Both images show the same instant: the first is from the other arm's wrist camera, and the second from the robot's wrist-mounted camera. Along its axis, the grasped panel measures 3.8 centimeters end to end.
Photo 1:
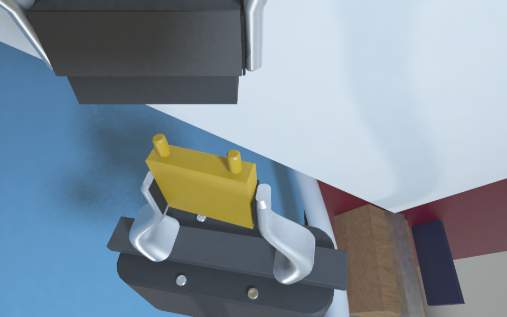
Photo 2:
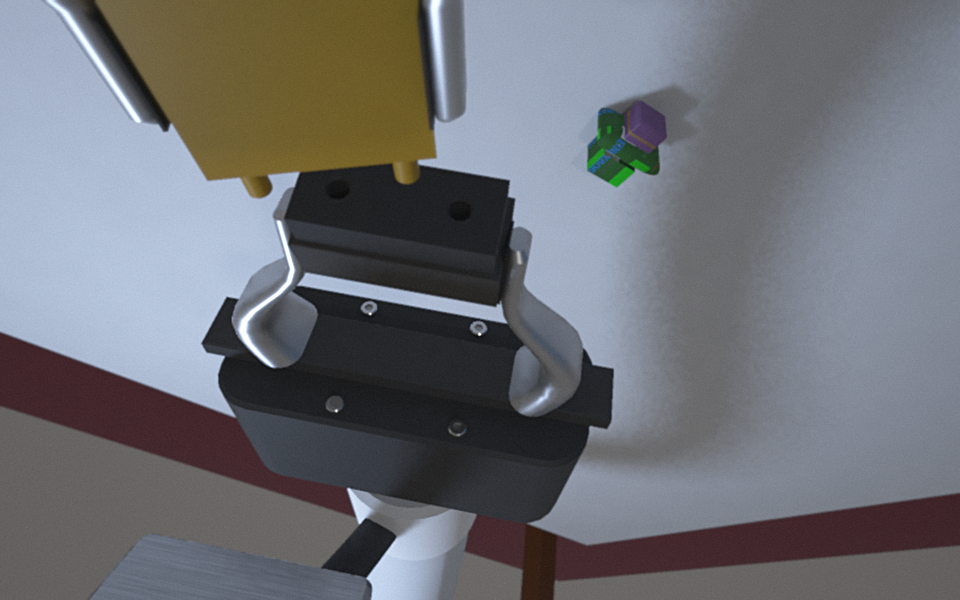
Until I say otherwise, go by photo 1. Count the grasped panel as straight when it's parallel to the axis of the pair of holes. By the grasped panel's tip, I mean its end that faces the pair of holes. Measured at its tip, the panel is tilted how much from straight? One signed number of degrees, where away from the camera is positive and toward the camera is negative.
-7°
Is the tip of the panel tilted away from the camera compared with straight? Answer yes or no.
no
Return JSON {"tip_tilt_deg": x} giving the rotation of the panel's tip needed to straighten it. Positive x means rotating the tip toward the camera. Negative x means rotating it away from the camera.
{"tip_tilt_deg": -7}
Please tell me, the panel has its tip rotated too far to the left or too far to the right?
Too far to the left.
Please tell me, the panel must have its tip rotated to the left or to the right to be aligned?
To the right.
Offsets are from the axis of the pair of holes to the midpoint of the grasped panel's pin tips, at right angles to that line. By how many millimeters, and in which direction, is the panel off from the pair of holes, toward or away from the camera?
9.2 mm toward the camera
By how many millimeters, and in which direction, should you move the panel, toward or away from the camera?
9.2 mm away from the camera
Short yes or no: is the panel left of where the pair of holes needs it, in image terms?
No
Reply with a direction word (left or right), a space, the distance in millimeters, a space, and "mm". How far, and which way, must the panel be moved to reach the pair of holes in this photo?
left 5.0 mm
